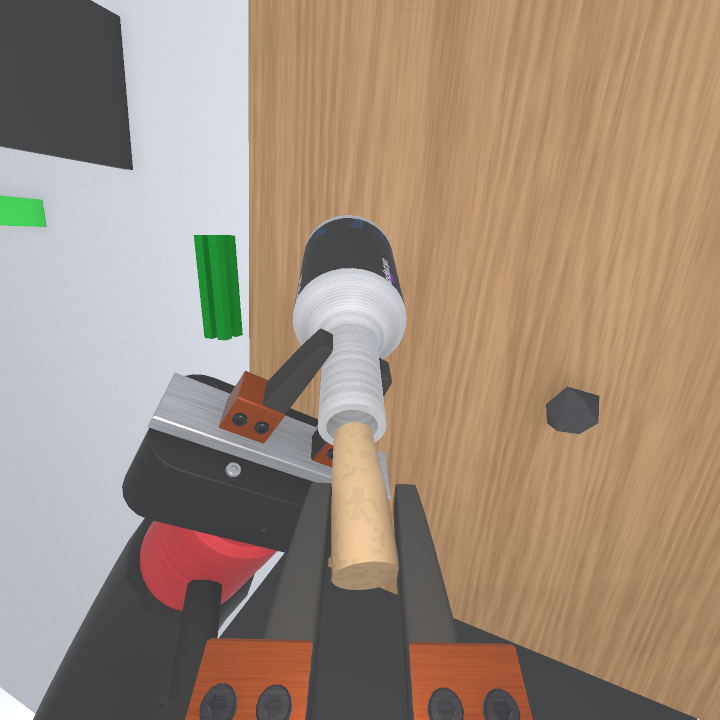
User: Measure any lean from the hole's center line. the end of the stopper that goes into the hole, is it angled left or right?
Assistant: left

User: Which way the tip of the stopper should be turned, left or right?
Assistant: It should be turned to the right.
